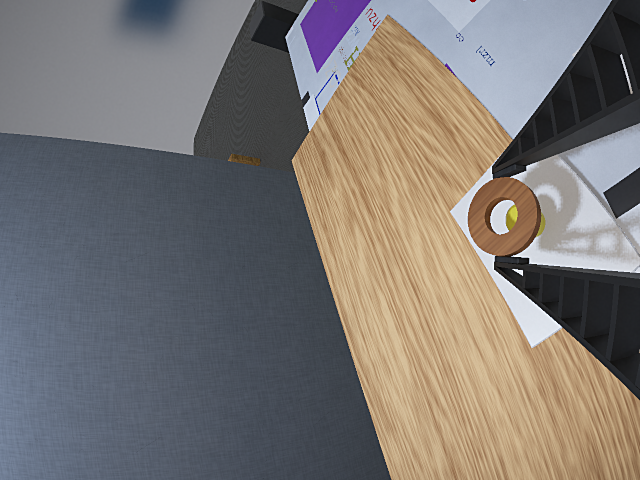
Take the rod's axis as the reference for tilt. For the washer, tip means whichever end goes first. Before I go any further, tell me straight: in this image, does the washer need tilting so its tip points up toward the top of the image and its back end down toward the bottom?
Yes
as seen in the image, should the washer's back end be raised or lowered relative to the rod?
it should be lowered.
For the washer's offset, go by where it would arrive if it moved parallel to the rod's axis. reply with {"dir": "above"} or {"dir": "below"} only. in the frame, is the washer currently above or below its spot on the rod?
{"dir": "below"}
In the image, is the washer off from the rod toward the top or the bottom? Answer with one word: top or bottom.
bottom
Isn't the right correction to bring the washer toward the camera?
Yes
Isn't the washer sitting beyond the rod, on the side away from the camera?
Yes
